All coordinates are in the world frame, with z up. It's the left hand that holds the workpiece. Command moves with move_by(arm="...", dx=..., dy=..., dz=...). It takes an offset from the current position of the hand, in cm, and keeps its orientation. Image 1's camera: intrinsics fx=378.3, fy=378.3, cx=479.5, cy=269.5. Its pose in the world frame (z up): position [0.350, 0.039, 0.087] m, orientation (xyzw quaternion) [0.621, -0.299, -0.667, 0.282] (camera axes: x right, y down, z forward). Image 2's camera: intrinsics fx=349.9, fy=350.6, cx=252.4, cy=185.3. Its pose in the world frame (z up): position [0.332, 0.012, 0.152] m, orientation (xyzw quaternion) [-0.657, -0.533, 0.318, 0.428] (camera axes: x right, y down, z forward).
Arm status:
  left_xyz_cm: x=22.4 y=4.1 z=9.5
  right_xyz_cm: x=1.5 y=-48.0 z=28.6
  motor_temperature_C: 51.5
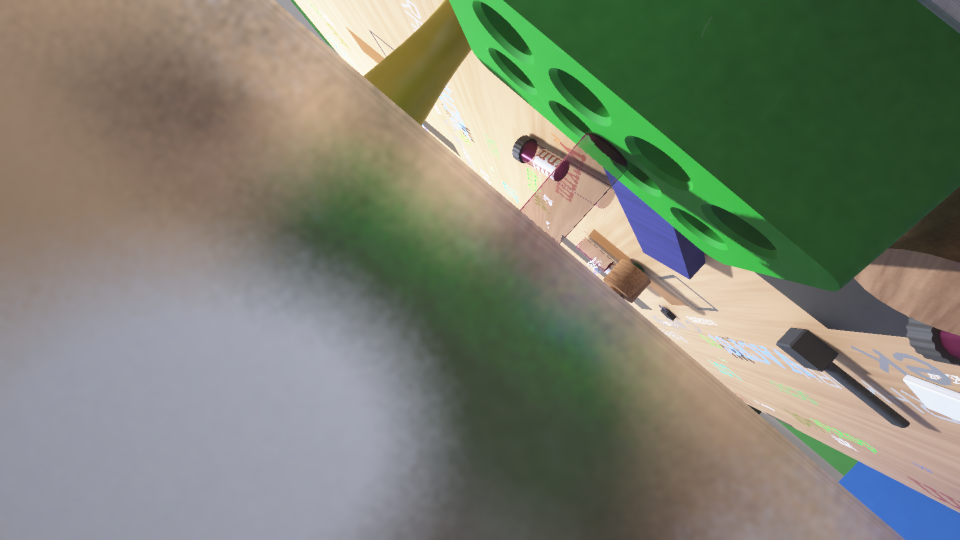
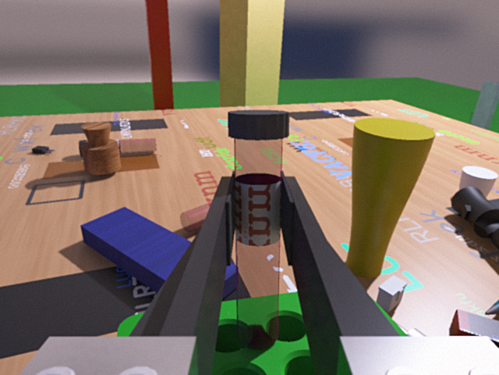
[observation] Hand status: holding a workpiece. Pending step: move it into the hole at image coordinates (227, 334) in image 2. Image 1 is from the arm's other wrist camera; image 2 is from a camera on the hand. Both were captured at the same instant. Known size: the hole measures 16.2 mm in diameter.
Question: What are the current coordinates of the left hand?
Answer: x=22.4 y=4.1 z=9.5
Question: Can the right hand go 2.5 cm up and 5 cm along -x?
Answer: move_by(arm="right", dx=-5.0, dy=0.0, dz=2.5)
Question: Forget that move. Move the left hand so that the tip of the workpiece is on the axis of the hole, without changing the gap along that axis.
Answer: move_by(arm="left", dx=-0.4, dy=-1.1, dz=-0.1)
